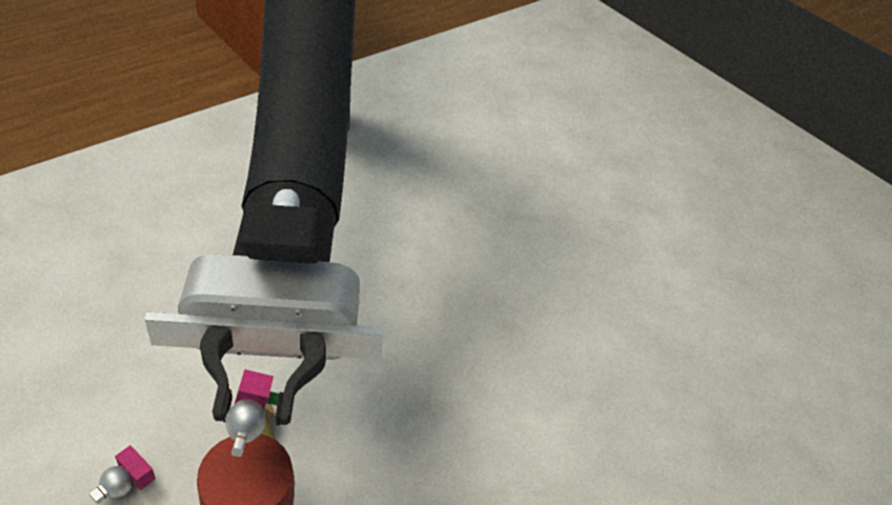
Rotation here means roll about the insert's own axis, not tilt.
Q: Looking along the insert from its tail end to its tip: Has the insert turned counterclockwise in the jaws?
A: Yes
